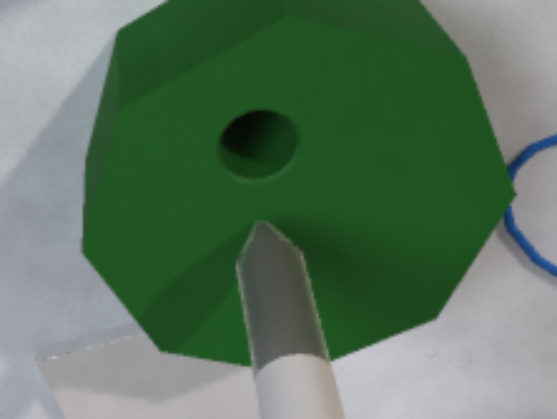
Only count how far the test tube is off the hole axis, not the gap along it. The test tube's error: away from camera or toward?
Away from the camera.
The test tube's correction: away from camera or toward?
Toward the camera.
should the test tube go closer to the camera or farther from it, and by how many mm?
closer to the camera, 16 mm
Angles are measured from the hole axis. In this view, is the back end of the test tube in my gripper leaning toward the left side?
Yes
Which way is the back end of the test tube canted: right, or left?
It's canted left.
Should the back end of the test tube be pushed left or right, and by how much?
Right, 2°
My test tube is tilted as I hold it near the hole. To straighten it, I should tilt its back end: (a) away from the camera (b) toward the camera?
b
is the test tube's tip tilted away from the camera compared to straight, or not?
no
